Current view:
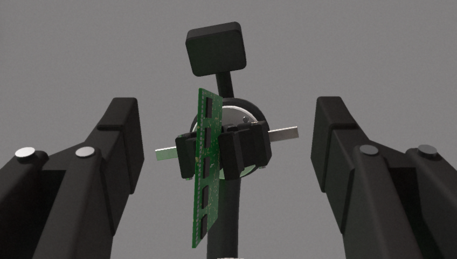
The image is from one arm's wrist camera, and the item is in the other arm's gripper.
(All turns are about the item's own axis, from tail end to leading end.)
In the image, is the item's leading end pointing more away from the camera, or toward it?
Toward
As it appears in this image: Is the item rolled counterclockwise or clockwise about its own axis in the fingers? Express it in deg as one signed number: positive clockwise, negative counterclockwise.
11.9
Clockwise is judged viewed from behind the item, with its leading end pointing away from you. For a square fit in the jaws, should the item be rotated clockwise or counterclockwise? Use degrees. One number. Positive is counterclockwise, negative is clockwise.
-11.9
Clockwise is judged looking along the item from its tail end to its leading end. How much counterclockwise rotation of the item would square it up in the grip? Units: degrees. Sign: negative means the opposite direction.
-11.9
